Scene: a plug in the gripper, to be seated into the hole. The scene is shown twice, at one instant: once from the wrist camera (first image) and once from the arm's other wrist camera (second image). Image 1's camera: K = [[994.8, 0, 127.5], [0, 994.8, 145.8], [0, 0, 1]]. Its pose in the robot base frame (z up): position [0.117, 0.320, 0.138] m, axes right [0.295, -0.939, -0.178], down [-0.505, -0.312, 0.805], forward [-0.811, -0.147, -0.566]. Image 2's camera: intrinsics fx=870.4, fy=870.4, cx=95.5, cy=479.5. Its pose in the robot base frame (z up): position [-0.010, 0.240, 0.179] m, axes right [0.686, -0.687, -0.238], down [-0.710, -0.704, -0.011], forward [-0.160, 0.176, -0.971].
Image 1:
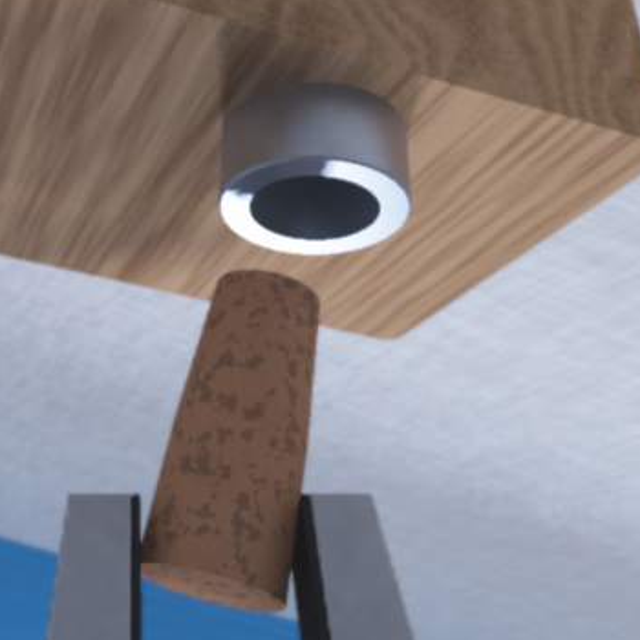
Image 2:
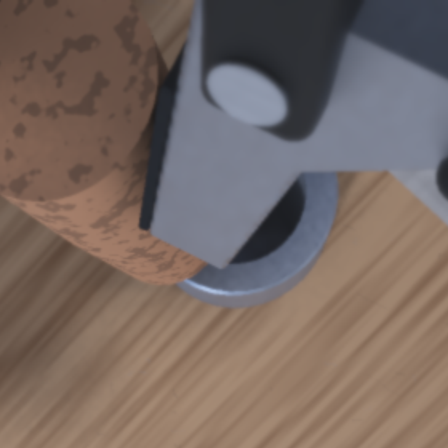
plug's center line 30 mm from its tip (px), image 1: (224, 513)
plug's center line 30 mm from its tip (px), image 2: (84, 131)
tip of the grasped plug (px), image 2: (165, 226)
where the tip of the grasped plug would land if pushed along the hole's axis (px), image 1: (268, 238)
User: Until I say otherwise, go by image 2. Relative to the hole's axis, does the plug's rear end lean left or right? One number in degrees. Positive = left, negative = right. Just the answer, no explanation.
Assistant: 8.5
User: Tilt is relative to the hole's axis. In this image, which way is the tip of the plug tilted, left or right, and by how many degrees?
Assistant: Right, 8.5 degrees
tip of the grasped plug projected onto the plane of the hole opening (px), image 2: (172, 242)
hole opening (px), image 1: (313, 210)
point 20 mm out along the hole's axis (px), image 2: (234, 146)
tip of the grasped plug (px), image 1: (267, 295)
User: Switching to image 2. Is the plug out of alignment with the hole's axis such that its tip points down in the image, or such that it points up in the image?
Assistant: down
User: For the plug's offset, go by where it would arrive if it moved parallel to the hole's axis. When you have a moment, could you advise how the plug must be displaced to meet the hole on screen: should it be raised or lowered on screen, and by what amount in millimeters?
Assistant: Raised, 6 mm
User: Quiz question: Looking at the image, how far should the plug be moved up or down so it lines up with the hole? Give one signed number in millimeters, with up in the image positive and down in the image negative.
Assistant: +6 mm
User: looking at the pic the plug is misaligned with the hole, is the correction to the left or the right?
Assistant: to the right
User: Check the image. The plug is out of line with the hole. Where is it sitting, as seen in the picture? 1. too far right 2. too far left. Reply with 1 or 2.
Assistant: 2
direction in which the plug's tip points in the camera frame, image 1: [0.25, -0.81, 0.52]
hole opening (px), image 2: (237, 195)
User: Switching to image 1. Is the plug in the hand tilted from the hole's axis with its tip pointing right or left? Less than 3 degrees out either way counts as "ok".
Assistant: right
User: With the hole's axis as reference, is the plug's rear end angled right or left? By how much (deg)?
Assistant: left, 9.2 degrees
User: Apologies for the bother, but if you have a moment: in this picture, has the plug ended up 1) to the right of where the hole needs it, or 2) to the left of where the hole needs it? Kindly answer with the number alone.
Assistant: 2
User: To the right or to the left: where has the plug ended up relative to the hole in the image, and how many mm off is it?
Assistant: To the left, 6 mm
